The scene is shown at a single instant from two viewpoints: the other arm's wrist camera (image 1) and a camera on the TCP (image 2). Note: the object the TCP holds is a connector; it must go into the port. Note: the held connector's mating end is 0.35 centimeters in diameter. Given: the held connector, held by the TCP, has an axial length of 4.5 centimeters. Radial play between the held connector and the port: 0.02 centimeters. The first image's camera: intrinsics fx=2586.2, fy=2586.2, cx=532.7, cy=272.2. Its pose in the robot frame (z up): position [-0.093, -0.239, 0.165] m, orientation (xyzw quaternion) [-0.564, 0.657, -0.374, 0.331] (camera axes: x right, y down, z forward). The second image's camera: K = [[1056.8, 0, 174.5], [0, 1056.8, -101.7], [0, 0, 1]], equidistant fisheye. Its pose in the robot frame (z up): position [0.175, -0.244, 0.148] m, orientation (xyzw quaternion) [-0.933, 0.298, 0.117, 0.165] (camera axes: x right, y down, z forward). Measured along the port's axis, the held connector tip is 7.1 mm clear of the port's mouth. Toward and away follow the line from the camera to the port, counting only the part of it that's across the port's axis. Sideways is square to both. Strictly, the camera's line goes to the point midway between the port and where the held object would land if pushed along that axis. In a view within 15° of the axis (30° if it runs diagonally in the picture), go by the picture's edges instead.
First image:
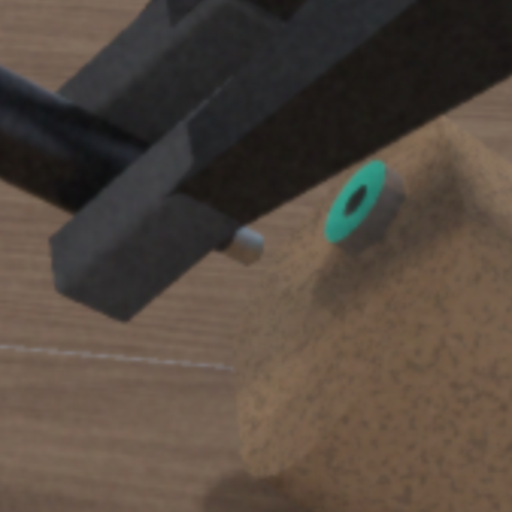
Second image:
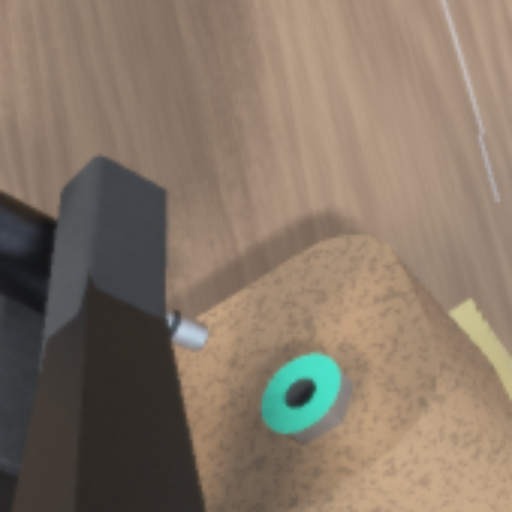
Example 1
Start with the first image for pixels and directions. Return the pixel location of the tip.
(255, 251)
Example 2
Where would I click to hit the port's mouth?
(355, 201)
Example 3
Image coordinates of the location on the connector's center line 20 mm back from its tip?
(101, 174)
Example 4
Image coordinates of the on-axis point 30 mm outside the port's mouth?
(118, 40)
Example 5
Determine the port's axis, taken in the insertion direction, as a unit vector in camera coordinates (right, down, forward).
[0.75, 0.51, 0.42]
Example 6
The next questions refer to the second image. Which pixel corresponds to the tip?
(201, 339)
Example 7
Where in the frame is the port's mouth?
(300, 393)
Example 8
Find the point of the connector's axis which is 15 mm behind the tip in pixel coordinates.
(88, 286)
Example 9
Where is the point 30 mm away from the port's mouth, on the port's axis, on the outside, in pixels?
(122, 230)
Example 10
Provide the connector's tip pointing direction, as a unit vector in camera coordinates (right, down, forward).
[0.79, 0.53, 0.30]
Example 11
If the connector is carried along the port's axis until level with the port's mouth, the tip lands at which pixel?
(238, 371)
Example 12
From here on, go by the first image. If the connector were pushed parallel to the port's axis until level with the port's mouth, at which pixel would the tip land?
(310, 287)
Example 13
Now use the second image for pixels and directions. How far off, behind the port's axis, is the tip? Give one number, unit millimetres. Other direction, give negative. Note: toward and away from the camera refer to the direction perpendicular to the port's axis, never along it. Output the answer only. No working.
10.0
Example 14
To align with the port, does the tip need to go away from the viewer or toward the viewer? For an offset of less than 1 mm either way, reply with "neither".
toward
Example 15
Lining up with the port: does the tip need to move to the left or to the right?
right
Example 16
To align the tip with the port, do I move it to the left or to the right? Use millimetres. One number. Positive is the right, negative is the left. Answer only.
2.7
